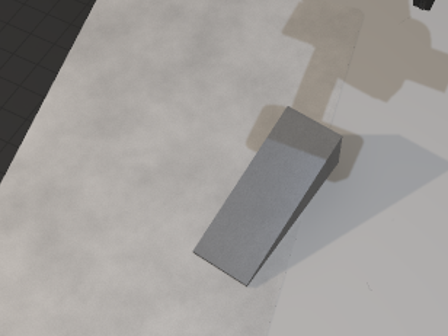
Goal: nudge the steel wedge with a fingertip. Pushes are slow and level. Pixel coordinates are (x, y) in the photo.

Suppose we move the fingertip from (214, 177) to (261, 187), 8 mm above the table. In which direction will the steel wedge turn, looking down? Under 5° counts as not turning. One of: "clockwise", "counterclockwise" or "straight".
counterclockwise
